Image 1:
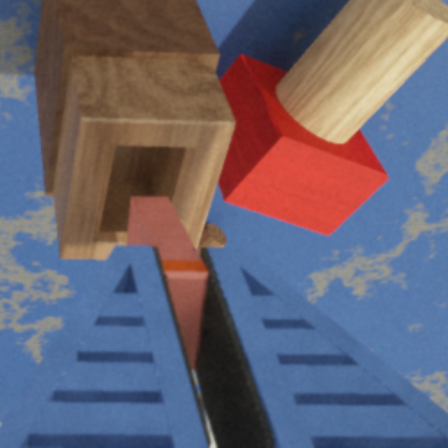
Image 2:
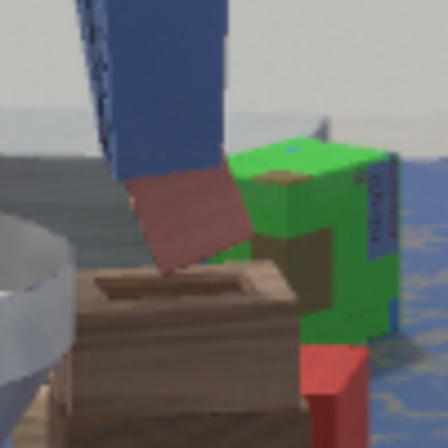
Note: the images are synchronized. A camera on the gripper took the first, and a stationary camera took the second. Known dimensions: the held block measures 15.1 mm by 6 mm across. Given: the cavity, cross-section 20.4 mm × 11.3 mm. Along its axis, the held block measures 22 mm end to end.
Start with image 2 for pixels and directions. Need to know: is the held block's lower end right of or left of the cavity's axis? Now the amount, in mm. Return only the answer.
Right, 5 mm
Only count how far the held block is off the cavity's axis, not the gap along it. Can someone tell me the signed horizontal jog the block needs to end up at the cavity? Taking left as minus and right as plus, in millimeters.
-5 mm
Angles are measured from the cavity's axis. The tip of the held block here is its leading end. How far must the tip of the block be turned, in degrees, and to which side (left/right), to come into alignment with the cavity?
20.4 degrees, left
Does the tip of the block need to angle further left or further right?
Further left
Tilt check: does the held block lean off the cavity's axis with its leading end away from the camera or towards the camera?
Away
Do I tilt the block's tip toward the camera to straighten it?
Yes.
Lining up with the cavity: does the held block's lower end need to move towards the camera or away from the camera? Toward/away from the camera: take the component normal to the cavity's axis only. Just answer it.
Towards
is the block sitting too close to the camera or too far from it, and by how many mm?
too far from the camera, 1 mm
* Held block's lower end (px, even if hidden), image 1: (144, 237)
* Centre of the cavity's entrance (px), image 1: (142, 196)
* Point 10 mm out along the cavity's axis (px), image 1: (153, 246)
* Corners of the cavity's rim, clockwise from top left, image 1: (116, 150), (188, 152), (165, 238), (99, 237)
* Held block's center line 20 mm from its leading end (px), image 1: (177, 314)
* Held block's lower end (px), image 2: (207, 253)
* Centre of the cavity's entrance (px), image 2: (175, 285)
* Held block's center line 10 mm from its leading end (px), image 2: (183, 191)
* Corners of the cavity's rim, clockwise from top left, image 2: (102, 279), (237, 272), (249, 290), (110, 298)
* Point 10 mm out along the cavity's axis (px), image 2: (175, 217)
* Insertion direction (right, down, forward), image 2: [0.00, 1.00, 0.01]
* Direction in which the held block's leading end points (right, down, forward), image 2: [0.35, 0.93, 0.08]
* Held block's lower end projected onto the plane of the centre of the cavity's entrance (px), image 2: (207, 282)
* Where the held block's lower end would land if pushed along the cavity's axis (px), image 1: (139, 216)
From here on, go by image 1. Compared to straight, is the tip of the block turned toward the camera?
No
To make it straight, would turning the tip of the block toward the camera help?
Yes
